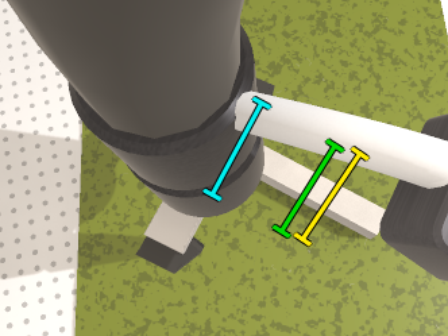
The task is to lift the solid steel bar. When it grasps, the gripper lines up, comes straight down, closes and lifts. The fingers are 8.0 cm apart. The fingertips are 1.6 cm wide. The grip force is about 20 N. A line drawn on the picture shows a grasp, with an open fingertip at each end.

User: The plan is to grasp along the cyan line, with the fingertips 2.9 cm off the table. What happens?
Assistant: The fingers miss it, and close on air.
